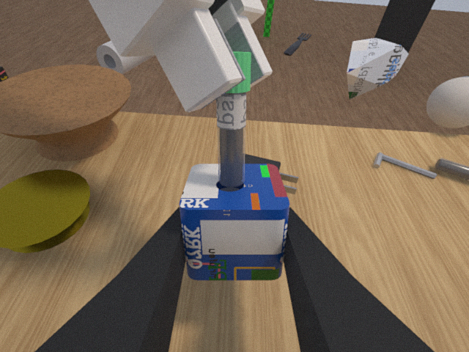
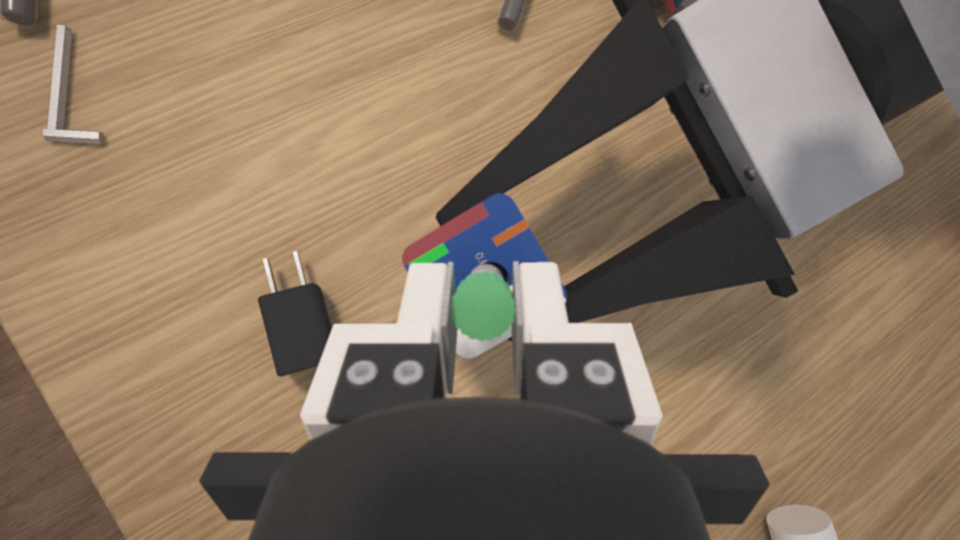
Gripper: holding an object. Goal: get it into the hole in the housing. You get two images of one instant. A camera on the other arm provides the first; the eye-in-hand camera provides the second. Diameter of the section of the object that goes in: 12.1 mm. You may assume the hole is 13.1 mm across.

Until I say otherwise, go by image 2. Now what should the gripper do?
Shift the object 1.7 mm right. Then guide it straight in.
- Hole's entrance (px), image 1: (229, 184)
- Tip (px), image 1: (231, 181)
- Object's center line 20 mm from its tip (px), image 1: (231, 141)
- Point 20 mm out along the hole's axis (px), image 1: (229, 144)
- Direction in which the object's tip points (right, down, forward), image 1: [0.00, 0.89, 0.45]
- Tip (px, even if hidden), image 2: (485, 281)
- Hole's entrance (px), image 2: (490, 280)
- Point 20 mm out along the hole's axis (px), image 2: (490, 288)
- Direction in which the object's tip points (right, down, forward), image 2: [0.03, -0.09, 1.00]
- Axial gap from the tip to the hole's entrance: 0.7 mm
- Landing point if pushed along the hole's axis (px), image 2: (485, 280)
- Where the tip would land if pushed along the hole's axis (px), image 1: (231, 183)

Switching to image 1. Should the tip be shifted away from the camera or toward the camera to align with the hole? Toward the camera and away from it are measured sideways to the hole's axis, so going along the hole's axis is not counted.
Toward

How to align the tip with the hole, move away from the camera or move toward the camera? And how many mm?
1.6 mm toward
